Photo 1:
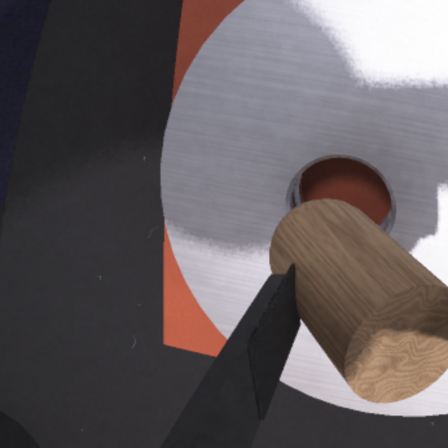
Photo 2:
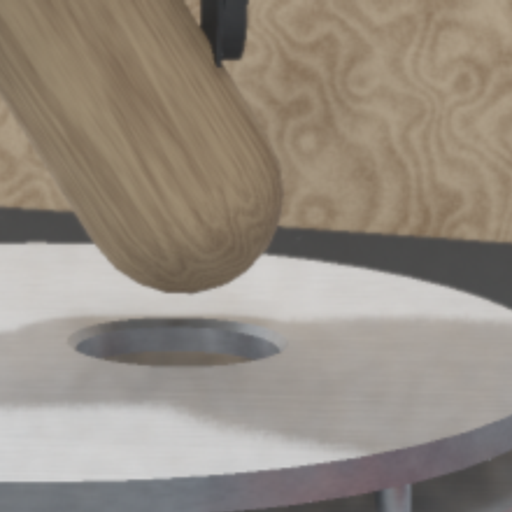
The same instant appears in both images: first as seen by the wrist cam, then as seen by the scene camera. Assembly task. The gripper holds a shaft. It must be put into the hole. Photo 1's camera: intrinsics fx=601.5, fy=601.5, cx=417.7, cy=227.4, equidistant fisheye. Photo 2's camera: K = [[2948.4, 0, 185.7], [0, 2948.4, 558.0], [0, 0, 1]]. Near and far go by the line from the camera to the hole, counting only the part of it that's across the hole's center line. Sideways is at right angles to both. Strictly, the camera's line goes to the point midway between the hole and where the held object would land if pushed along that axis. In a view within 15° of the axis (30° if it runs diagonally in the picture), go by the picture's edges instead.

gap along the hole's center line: 9 mm
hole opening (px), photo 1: [340, 208]
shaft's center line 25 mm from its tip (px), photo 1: [340, 272]
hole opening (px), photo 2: [177, 341]
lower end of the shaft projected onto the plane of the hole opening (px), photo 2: [233, 334]
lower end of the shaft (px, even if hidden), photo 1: [305, 232]
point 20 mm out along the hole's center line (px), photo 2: [178, 213]
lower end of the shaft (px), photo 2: [234, 276]
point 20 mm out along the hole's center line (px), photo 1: [330, 234]
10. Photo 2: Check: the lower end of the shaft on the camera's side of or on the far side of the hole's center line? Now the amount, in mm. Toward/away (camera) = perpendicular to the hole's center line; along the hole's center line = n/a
far side, 5 mm
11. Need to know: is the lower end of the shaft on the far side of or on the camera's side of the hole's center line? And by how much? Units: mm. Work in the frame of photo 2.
far side, 5 mm
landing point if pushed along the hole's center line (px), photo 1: [310, 220]
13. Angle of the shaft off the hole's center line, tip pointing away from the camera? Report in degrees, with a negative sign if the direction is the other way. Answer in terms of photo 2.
-1.5
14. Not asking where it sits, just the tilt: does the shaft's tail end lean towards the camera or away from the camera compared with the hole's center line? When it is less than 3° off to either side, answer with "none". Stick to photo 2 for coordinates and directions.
none
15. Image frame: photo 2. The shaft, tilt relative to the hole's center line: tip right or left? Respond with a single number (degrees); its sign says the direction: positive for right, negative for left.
32.6
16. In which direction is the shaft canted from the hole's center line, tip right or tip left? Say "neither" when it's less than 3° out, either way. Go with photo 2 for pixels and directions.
right
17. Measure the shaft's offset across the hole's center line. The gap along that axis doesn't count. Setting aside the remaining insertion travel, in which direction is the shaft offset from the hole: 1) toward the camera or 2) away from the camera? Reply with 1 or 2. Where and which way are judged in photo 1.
2
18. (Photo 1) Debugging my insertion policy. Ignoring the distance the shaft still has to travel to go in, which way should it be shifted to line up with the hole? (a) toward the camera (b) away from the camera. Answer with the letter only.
a
